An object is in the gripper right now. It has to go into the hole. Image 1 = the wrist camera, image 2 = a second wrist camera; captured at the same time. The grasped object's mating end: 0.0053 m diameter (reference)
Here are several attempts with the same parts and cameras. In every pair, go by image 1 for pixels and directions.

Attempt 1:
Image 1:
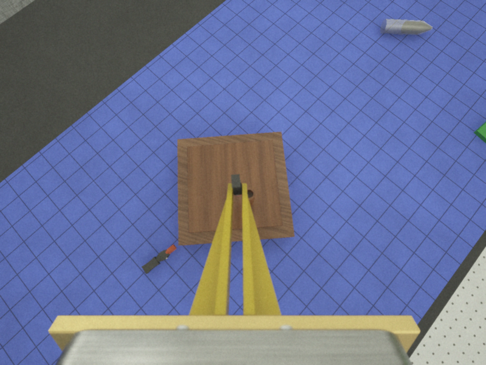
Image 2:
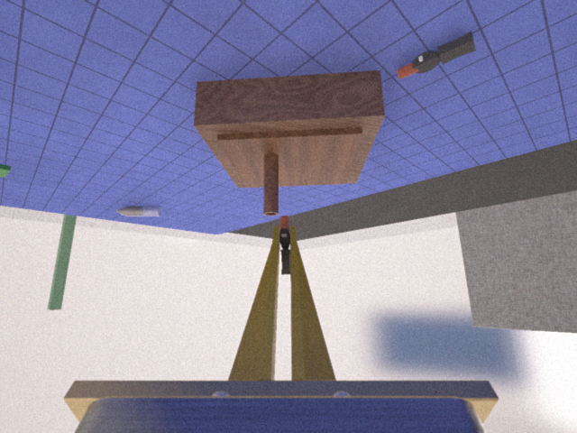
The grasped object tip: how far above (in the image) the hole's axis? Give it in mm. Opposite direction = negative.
0
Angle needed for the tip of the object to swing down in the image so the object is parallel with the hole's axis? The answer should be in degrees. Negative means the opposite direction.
-1
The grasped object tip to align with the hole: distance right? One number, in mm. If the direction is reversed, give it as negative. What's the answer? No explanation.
+8
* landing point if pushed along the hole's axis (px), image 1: x=238, y=193

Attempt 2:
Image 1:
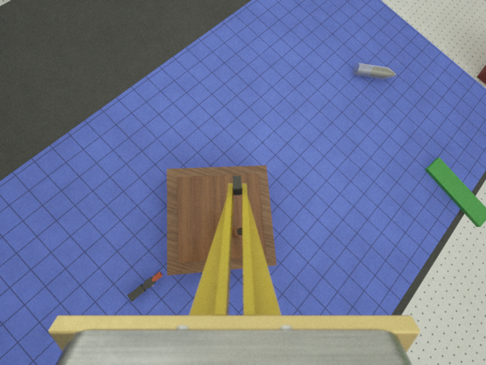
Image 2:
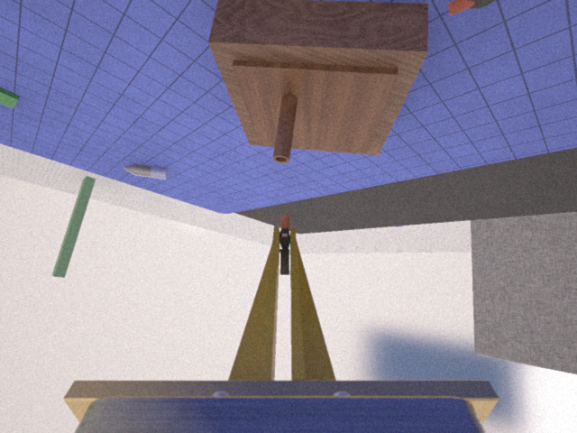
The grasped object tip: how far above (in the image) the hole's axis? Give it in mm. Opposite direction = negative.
+27
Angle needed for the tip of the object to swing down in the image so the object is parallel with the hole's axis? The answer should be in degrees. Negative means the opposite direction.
0
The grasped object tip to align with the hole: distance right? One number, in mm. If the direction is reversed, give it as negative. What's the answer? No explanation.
+5
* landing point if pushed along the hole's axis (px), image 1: x=234, y=197

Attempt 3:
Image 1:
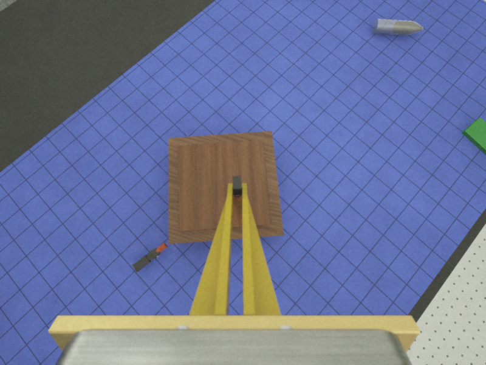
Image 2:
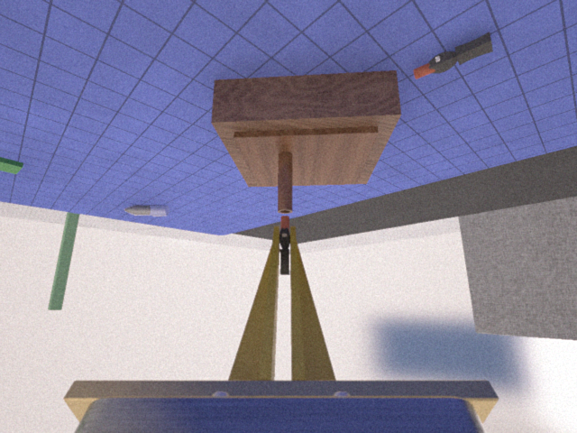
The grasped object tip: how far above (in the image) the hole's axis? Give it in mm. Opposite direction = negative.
0
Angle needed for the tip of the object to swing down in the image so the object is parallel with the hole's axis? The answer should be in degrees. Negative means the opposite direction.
0
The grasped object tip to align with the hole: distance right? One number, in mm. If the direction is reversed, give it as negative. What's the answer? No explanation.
0
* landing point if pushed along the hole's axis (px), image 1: x=237, y=193
